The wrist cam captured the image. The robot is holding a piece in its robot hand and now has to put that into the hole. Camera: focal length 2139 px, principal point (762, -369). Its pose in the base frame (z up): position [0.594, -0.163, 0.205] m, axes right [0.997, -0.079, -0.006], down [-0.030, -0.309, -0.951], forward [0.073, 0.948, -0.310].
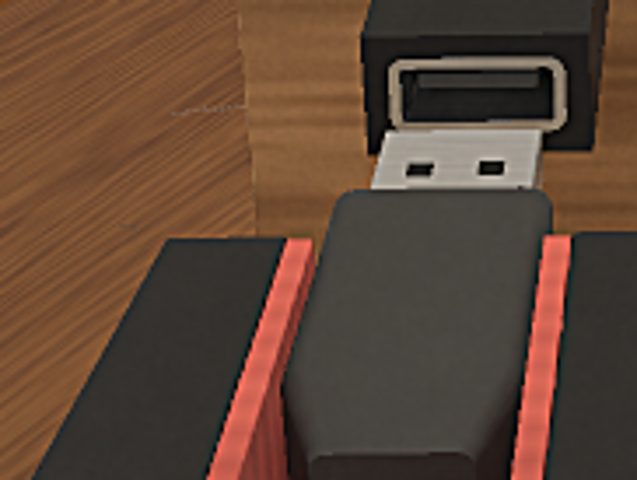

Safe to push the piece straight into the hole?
Yes. It's lined up and straight, so slide it straight in.

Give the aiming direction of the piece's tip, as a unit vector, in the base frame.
[0.06, 1.00, 0.00]

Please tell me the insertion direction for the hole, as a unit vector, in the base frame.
[0.06, 1.00, 0.00]
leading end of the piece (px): (465, 153)
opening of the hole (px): (477, 95)
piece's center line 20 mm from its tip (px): (432, 313)
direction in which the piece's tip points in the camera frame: [-0.02, -0.31, 0.95]
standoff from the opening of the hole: 8.5 mm
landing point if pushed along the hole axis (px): (477, 96)
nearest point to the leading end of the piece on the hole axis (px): (465, 152)
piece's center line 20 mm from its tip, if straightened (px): (432, 313)
